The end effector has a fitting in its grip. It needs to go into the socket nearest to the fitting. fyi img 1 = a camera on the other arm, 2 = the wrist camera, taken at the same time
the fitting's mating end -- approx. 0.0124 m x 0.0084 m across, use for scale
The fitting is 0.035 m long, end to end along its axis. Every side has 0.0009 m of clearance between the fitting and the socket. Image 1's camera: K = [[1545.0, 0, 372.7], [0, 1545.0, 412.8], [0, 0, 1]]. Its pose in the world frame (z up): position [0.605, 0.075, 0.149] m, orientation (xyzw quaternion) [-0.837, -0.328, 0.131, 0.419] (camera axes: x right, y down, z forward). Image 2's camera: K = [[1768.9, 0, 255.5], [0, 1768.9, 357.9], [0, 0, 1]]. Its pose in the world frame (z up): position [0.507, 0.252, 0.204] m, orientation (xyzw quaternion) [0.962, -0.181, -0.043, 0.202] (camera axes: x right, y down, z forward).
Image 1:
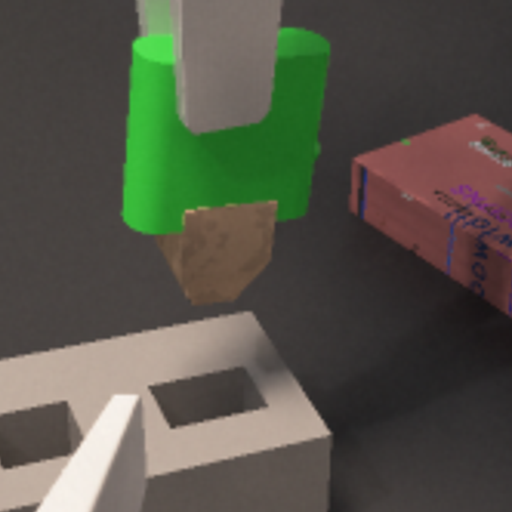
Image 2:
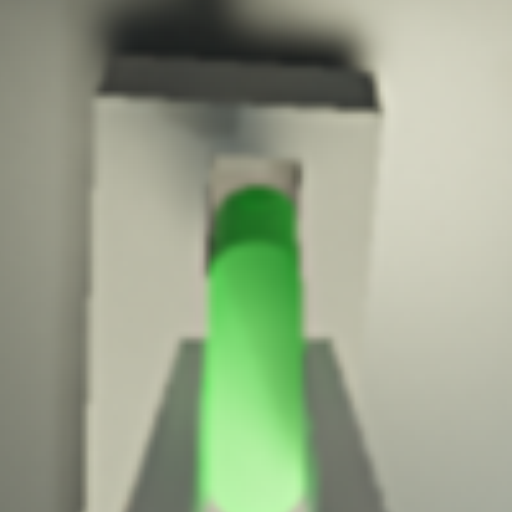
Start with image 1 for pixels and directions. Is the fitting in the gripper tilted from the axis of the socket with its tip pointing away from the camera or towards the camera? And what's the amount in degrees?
2 degrees towards
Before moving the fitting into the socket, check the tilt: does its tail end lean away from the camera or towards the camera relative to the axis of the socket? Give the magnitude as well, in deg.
2 degrees away
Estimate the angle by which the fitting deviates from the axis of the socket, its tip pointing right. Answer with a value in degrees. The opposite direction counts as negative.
-6
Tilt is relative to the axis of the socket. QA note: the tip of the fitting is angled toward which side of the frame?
Left
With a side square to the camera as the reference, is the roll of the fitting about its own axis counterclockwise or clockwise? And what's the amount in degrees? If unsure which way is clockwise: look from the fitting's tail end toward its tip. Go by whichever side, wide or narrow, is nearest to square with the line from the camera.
26 degrees counterclockwise
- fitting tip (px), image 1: (208, 295)
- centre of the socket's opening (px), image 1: (208, 396)
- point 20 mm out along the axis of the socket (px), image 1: (206, 274)
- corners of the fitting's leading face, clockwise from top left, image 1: (182, 290), (222, 284), (233, 300), (193, 305)
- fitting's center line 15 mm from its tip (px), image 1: (218, 193)
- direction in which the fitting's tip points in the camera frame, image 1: [-0.15, 0.80, 0.58]
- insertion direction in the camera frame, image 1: [-0.06, 0.79, 0.62]
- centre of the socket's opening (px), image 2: (252, 218)
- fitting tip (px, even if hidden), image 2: (256, 275)
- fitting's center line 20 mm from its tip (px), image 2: (256, 333)
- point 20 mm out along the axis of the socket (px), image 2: (250, 284)
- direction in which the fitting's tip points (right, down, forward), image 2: [0.00, -0.31, 0.95]
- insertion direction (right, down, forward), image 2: [0.01, -0.40, 0.91]
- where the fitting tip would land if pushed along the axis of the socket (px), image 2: (258, 219)
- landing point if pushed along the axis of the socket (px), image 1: (209, 399)
